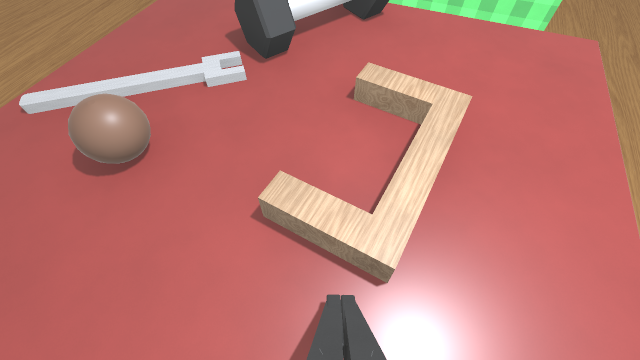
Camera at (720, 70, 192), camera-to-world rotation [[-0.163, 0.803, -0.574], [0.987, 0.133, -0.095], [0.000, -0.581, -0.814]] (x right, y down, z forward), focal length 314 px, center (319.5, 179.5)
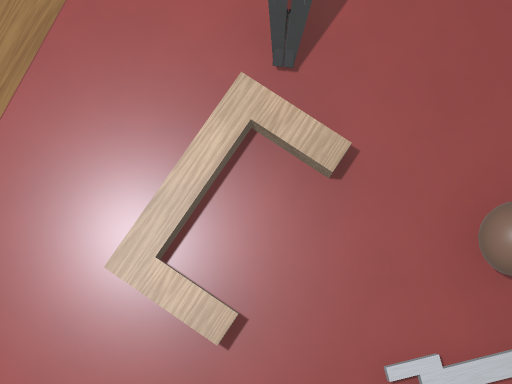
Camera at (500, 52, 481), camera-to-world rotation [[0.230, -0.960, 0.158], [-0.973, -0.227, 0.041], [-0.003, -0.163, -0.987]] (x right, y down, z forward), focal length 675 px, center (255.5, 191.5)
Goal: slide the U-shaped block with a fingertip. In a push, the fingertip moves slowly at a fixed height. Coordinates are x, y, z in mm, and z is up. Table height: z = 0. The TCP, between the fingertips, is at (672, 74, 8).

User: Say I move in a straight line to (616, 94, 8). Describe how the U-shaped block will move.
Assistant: It slides along with almost no turn.
